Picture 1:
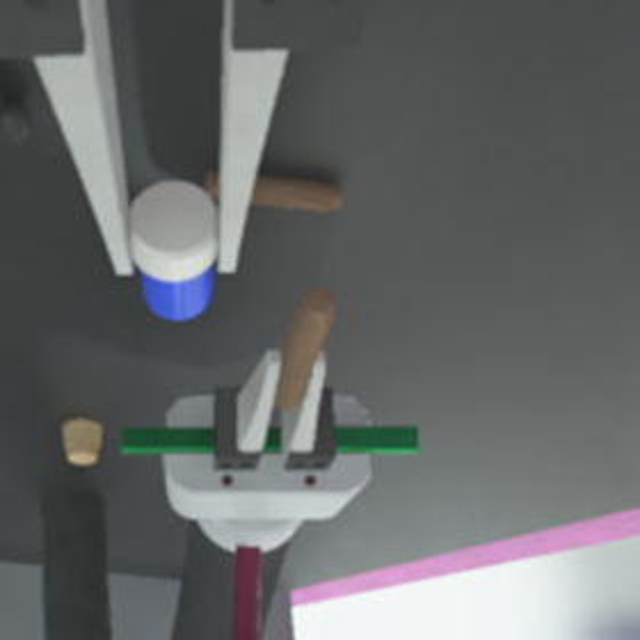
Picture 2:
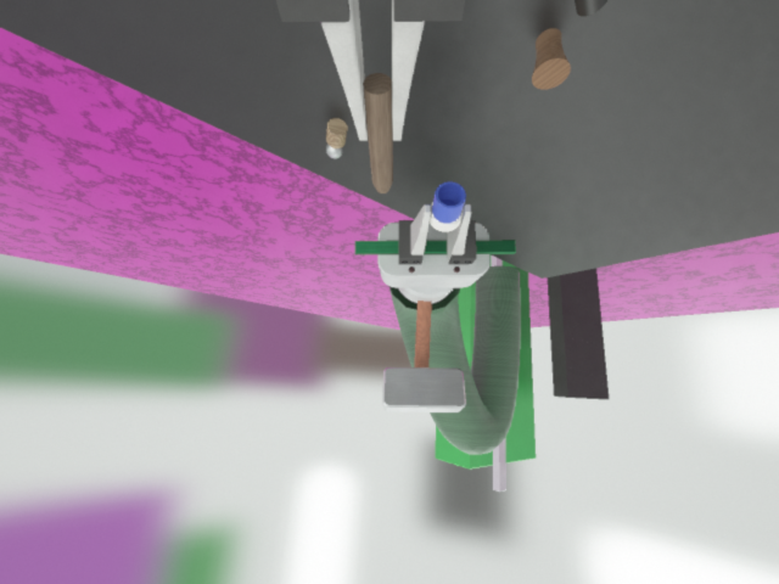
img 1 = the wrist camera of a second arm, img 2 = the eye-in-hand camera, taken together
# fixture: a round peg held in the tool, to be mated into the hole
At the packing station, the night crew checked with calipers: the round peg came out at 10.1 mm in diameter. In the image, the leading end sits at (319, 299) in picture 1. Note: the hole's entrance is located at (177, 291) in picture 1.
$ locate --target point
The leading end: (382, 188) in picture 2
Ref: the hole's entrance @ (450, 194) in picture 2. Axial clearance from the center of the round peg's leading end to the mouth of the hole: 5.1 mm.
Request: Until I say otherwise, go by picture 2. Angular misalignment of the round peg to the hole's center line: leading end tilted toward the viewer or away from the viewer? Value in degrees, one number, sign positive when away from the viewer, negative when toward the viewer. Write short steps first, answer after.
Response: Leading end at (382, 188)
50 mm back along its center line: (378, 100)
If it were straight, that would be at (376, 106)
The difference has a component of 5.9 px away from the viewer
At about 2.24 px/mm, that's 5.9 / 2.24 = 2.6 mm
Its back end leans asin(2.6 / 50) = 3° that way, so its leading end points toward the viewer
Answer: -3
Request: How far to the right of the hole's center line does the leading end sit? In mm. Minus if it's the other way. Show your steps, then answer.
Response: Leading end at (382, 188), hole at (450, 194)
Gap along the axis ≈ 5.1 mm
Pushed straight in, it lands at (383, 193)
Its miss has a component of 67.0 px to the left
Scale that way ≈ 1.94 px/mm
Offset = 67.0 / 1.94 = 34.5 mm
Answer: -34.5
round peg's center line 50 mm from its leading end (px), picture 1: (288, 387)
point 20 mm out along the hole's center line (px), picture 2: (457, 169)
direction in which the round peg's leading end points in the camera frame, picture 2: [0.01, 0.33, 0.94]
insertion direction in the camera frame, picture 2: [0.03, 0.28, 0.96]
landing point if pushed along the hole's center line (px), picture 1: (323, 286)
